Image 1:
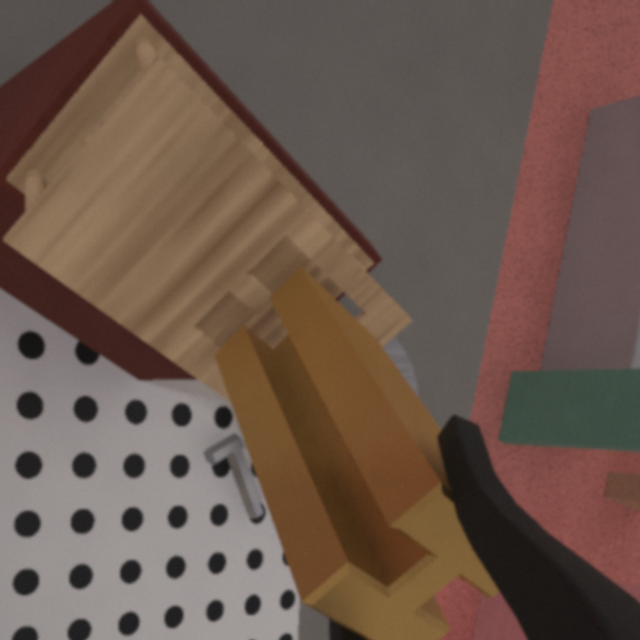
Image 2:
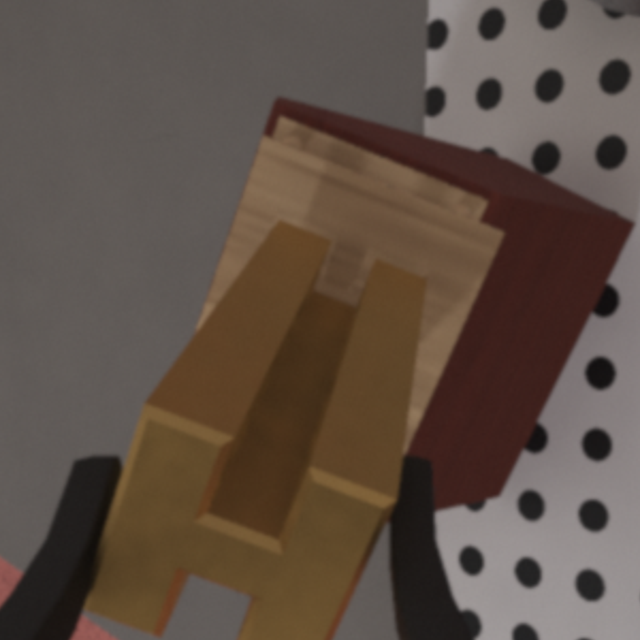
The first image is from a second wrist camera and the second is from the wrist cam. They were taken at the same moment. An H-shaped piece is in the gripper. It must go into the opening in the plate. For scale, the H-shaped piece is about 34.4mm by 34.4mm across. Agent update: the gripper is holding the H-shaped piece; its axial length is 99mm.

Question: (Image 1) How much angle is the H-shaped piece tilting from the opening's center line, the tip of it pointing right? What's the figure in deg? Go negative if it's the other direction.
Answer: -2

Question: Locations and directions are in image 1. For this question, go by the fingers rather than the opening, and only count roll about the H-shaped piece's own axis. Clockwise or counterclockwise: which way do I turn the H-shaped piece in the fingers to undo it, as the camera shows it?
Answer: counterclockwise

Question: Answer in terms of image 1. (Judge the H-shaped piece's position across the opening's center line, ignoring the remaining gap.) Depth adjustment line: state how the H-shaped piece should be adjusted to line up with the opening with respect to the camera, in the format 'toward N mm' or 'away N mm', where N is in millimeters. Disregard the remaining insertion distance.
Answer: toward 2.4 mm

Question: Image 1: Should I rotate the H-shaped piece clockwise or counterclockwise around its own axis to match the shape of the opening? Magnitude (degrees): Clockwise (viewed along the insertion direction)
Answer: 0°

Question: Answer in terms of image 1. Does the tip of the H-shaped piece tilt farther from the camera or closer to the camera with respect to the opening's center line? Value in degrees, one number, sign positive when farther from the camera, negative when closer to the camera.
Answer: 5

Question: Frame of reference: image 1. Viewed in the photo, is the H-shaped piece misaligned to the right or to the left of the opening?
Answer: Right

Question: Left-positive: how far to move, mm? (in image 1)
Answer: 1.0 mm
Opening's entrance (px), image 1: (281, 319)
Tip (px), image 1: (296, 345)
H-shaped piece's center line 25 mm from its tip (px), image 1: (320, 389)
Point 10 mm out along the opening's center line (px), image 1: (289, 337)
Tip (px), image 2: (327, 317)
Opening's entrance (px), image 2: (326, 312)
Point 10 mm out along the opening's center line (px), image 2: (323, 325)
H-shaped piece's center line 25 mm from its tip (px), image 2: (311, 357)
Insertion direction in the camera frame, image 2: [0.00, -0.38, 0.93]
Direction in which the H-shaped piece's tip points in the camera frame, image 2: [0.08, -0.41, 0.91]
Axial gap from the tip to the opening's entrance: 0.0113 m
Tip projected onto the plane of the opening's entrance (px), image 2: (330, 302)
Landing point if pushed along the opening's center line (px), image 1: (287, 324)

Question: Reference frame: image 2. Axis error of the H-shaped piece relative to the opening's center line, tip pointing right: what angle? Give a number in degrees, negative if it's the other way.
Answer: 4
